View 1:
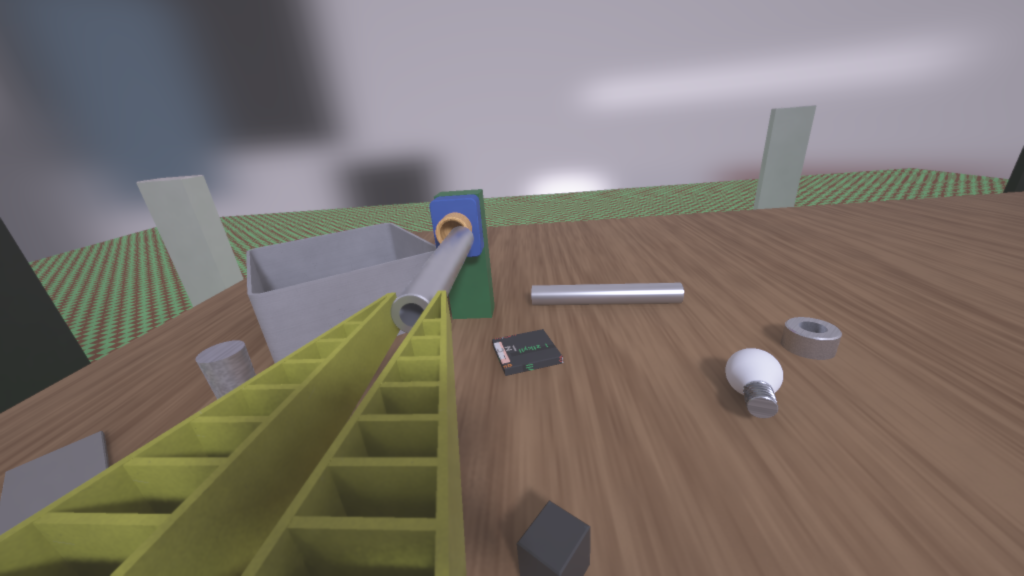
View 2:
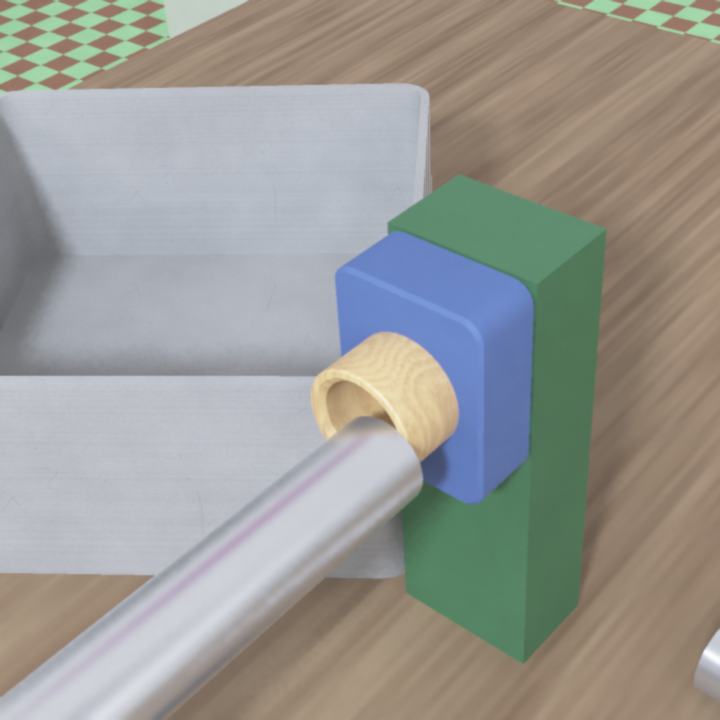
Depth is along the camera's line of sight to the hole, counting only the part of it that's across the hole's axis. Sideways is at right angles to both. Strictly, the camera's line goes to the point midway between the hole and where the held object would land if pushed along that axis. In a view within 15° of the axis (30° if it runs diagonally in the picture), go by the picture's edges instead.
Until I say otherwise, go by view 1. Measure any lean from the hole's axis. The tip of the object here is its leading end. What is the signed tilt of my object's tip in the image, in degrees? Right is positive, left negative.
-2°
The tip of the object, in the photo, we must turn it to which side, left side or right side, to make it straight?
right
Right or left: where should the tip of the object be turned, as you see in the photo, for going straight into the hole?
right
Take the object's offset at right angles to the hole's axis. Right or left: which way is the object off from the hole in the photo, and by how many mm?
Right, 7 mm
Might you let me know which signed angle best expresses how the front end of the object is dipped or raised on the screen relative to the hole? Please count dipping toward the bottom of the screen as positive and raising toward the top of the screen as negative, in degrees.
+2°
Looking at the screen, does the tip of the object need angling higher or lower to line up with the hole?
Higher
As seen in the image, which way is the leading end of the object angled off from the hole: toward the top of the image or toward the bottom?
bottom
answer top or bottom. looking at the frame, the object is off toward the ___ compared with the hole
bottom
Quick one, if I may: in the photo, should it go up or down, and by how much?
Up, 3 mm
